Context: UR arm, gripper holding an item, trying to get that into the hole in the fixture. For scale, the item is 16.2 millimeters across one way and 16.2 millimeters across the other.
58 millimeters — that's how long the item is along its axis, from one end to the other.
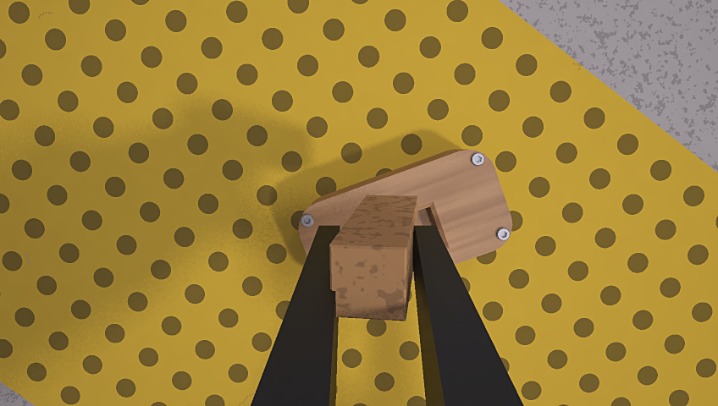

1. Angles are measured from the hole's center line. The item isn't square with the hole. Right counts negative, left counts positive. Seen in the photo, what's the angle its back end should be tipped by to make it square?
-8°
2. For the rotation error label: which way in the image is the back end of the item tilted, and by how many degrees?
Left, 8°
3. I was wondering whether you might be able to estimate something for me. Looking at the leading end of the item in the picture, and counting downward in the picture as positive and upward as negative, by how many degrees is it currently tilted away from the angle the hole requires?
-5°
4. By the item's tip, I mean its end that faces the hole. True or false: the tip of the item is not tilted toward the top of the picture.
False
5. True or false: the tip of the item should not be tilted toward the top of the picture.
True
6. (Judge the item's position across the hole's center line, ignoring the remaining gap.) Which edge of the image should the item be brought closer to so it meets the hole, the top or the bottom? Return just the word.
bottom
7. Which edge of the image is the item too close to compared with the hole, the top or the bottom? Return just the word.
top
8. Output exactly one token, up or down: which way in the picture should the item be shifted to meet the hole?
down
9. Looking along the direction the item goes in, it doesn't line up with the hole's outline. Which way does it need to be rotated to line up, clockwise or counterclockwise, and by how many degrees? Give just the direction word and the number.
counterclockwise 20
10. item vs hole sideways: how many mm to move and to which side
12.9 mm, right
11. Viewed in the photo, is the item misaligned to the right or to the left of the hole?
Left
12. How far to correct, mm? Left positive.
-12.9 mm
